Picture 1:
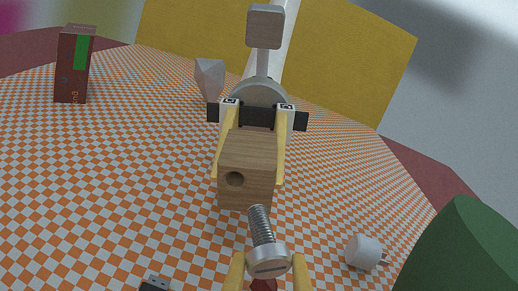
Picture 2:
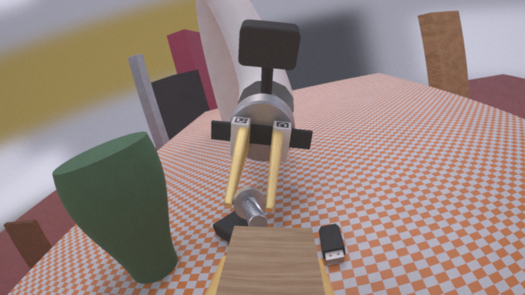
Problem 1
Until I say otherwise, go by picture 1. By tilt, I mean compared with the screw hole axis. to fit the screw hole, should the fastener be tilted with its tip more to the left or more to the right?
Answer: right

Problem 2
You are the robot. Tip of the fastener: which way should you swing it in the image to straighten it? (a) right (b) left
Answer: a

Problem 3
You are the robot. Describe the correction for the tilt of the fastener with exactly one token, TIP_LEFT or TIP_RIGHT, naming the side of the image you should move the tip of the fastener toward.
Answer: TIP_RIGHT

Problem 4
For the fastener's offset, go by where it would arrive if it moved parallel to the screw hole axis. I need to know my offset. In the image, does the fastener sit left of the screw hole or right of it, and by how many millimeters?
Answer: Right of it, 16.0 mm

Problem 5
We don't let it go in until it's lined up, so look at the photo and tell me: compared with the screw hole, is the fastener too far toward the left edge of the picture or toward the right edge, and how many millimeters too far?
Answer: Toward the right edge, 16.0 mm

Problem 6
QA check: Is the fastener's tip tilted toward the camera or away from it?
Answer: The tip is tilted 5° toward the camera.

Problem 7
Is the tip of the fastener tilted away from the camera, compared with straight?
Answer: No

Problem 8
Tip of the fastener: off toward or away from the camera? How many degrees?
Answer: Toward, 5°
